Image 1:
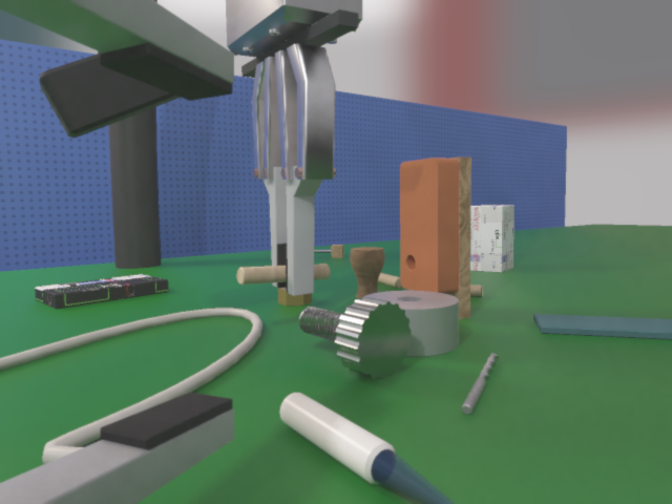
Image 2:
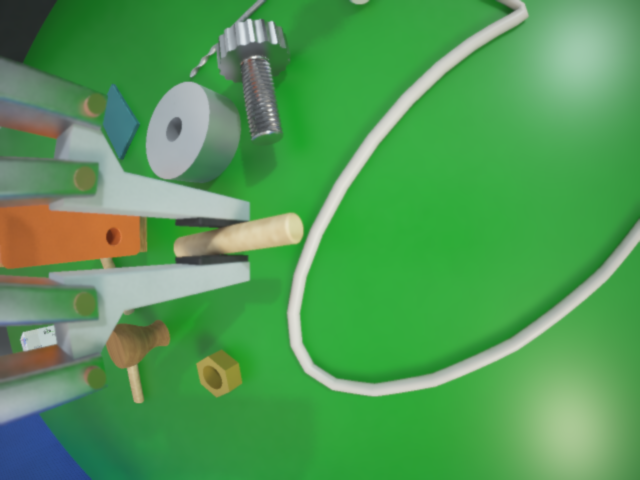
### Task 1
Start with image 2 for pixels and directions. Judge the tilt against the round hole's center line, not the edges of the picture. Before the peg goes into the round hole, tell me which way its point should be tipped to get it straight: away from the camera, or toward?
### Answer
Toward

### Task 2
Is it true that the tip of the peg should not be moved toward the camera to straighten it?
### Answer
No

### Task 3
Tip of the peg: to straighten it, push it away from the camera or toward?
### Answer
Toward

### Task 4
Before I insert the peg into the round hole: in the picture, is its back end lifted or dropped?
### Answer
Lifted

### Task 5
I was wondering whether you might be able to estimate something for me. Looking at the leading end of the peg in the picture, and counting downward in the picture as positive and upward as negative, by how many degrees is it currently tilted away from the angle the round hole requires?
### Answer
+8.7°

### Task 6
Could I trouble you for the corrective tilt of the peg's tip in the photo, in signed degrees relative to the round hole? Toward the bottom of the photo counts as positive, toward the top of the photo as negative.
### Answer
-8.7°

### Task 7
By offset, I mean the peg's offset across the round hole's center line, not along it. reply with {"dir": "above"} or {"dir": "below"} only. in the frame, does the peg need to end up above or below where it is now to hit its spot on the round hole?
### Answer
{"dir": "above"}

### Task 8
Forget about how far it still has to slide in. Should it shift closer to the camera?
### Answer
Yes

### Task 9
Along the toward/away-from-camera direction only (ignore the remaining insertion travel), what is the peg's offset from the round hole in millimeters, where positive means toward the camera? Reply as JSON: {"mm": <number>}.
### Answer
{"mm": -1.6}
